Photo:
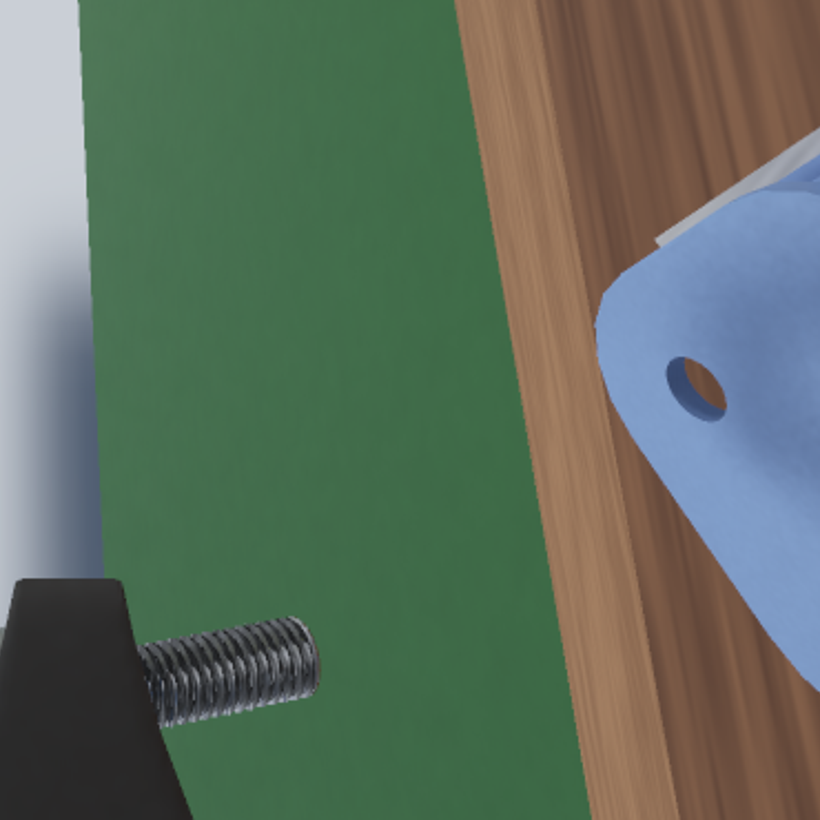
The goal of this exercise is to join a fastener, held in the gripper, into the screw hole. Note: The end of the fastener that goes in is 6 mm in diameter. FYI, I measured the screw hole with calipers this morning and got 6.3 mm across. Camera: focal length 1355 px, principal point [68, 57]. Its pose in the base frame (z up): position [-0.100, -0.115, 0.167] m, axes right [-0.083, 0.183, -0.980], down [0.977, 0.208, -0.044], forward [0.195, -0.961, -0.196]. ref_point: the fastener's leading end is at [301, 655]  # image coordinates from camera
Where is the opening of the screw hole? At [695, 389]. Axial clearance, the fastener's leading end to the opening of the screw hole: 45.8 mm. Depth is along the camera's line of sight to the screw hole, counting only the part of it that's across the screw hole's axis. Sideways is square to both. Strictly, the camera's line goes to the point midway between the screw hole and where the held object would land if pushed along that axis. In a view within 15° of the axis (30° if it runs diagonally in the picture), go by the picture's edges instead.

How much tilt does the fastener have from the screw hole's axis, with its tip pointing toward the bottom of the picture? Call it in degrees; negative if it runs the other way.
17
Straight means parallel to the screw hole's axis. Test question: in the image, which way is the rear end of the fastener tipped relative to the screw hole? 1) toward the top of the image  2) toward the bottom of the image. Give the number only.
1
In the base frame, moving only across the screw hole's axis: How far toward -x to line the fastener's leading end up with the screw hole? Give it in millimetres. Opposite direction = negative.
0.8
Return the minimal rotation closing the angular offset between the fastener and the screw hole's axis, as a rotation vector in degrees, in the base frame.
[-5, 18, -4]
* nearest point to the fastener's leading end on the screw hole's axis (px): [295, 642]
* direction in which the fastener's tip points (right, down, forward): [0.92, 0.00, 0.39]
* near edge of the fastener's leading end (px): [318, 647]
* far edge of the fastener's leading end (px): [284, 663]
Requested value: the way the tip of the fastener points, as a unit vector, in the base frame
[0.00, -0.21, -0.98]
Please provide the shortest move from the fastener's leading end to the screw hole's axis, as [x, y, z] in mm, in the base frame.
[-0.8, -0.5, 0.4]
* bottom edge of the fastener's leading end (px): [313, 695]
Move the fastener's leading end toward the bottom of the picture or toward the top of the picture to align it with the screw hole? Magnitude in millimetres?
up, 1.0 mm
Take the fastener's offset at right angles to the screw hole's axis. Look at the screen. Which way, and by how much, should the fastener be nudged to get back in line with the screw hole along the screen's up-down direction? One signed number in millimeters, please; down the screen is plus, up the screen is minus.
-1.0 mm
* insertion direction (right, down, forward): [0.86, -0.33, 0.39]
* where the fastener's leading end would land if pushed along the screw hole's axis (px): [701, 400]
